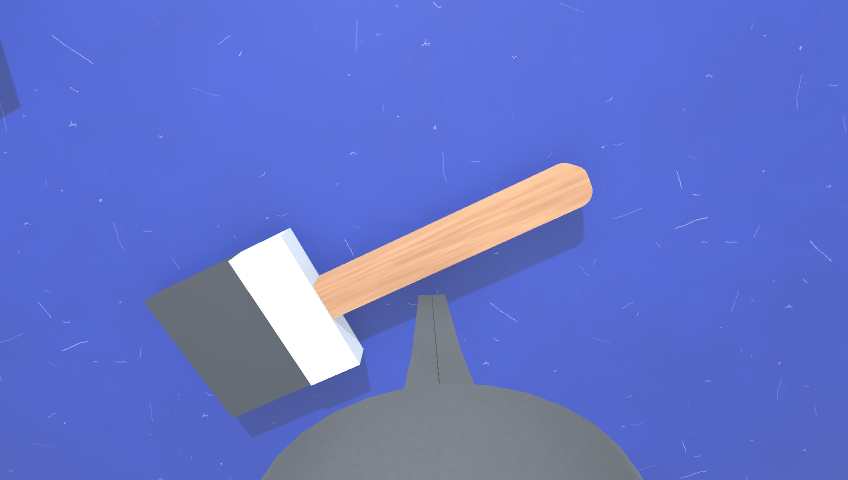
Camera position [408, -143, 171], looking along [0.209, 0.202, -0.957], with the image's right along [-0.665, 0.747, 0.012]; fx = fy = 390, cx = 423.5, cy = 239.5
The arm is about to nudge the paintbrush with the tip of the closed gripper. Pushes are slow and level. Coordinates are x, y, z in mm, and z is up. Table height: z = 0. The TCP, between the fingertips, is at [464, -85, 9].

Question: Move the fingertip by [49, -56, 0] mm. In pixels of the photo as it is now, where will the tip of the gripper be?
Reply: [269, 304]

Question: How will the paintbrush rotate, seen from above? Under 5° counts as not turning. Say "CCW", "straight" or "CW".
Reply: straight
